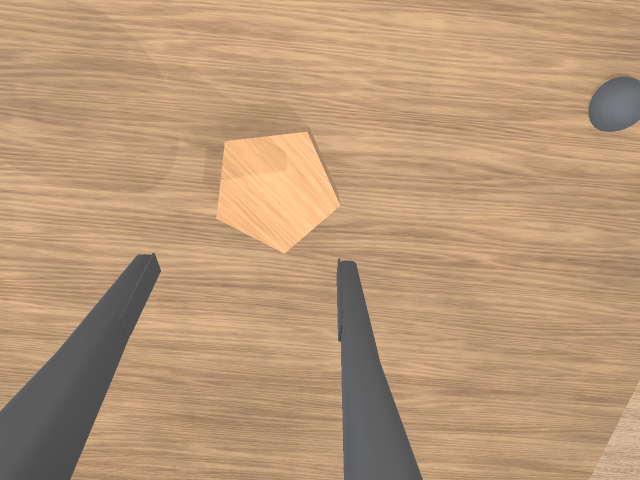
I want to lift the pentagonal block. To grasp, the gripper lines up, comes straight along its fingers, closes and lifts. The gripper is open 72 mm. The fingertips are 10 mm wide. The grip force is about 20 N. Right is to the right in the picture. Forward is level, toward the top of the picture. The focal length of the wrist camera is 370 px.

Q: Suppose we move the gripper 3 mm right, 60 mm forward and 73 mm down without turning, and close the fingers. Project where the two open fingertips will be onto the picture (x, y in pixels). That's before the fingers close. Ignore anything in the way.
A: (202, 99) and (339, 104)

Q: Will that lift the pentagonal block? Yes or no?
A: No
